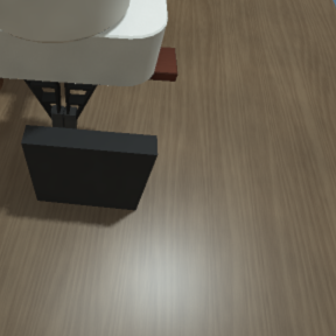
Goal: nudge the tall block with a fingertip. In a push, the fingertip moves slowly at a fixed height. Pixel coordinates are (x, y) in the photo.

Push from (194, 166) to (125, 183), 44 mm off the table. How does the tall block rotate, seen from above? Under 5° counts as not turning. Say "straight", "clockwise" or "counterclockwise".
clockwise
